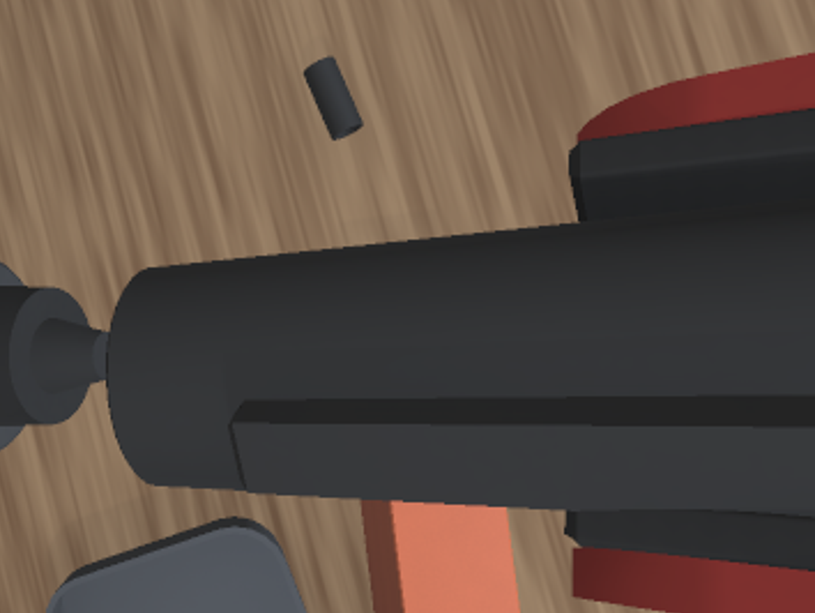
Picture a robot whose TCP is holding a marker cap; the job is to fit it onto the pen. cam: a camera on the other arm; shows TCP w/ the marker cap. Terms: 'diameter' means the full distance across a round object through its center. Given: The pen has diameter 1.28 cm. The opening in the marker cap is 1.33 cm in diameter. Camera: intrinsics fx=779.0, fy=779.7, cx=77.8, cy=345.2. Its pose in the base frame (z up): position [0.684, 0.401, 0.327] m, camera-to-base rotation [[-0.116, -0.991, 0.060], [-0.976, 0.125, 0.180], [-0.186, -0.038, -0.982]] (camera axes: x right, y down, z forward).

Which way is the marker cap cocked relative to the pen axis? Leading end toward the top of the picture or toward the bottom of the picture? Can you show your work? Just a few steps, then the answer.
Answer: Leading end at [156, 376]
30 mm back along its center line: [688, 361]
If it were straight, that would be at [694, 385]
The difference has a component of 22.8 px toward the top of the picture
At about 20.16 px/mm, that's 22.8 / 20.16 = 1.1 mm
Its tail end leans asin(1.1 / 30) = 2° that way, so its leading end points toward the bottom of the picture
Final answer: Down
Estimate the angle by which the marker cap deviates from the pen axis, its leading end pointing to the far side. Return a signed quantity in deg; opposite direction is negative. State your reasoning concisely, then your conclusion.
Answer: If it were straight, the marker cap would be seen about 59° from end-on
It's seen about 65° from end-on
Its tail end leans 65 - 59 = 6° to the far side, so its leading end points to the near side
Final answer: -6
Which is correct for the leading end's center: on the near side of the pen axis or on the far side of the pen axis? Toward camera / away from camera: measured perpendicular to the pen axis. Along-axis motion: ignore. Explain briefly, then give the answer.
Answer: Leading end at [156, 376], pen at [106, 355]
Gap along the axis ≈ 6.7 mm
Pushed straight on, it lands at [79, 374]
Its miss has a component of 26.9 px to the near side
Scale that way ≈ 7.4 px/mm
Offset = 26.9 / 7.4 = 3.6 mm
Final answer: Near side
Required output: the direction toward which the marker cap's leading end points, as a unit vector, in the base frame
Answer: [0.09, 0.93, -0.35]
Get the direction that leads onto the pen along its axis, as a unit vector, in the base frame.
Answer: [0.12, 0.89, -0.43]
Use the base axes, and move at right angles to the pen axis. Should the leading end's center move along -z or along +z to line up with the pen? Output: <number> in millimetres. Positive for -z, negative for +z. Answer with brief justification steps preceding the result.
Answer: Move toward the bottom of the picture ≈ -1.5 mm, along [-0.99, 0.13, -0.01]
Move to the far side ≈ 3.6 mm, along [-0.04, -0.43, -0.90]
z: -1.5 × -0.01 + 3.6 × -0.9 = -3.2 mm
Final answer: 3.2
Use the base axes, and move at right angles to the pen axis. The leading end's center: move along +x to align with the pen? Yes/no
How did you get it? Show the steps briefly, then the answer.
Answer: Move toward the bottom of the picture ≈ -1.5 mm, along [-0.99, 0.13, -0.01]
Move to the far side ≈ 3.6 mm, along [-0.04, -0.43, -0.90]
x: -1.5 × -0.99 + 3.6 × -0.04 = 1.3 mm
Final answer: Yes
